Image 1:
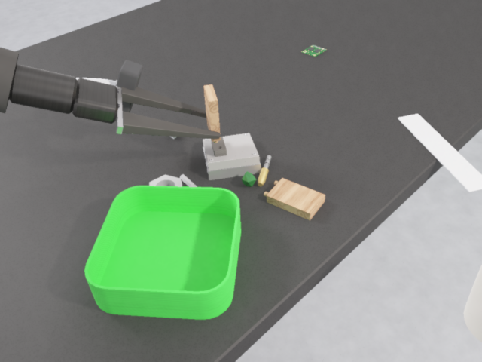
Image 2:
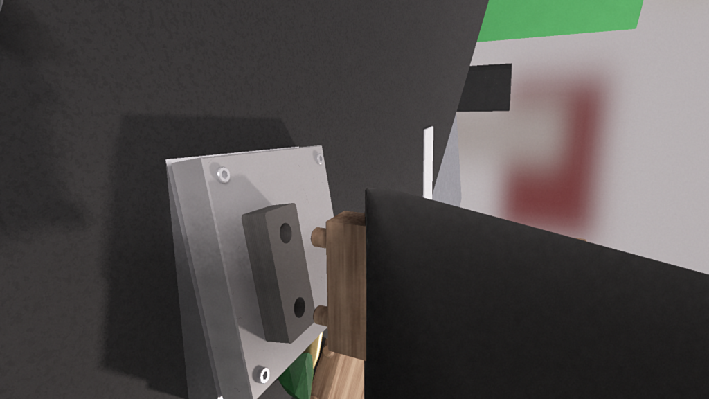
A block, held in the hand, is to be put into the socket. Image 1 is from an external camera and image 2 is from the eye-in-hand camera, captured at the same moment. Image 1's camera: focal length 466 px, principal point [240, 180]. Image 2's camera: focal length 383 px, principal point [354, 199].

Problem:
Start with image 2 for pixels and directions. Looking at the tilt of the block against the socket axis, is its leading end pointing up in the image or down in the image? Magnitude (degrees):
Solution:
10° up

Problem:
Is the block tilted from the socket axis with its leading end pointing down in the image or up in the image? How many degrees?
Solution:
10° up

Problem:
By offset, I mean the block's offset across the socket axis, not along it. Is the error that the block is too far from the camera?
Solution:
No

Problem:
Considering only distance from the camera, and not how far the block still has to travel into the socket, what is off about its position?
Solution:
It is too close to the camera

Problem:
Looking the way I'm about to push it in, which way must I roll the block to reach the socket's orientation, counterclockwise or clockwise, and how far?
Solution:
Clockwise, 2°.

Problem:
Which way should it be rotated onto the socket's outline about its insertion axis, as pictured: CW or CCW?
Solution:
CW

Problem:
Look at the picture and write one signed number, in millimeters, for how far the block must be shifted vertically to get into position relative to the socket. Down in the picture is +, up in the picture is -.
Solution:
-1.7 mm

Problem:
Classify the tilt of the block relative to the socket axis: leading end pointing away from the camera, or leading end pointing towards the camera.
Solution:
towards

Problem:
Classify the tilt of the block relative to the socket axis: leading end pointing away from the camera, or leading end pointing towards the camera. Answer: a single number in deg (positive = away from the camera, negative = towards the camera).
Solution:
-4
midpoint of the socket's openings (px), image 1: [218, 143]
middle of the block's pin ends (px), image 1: [214, 136]
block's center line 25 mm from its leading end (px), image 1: [212, 120]
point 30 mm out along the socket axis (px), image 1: [216, 122]
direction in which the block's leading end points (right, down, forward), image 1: [0.03, 0.74, 0.67]
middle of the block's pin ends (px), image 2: [315, 276]
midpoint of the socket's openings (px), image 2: [292, 270]
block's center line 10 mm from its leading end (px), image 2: [347, 282]
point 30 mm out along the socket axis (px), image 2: [383, 269]
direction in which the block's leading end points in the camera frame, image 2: [-0.92, -0.09, 0.39]
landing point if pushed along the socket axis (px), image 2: [284, 276]
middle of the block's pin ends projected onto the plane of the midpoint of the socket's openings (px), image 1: [215, 144]

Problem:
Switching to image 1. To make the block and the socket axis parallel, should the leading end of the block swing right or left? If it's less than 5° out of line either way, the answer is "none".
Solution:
none
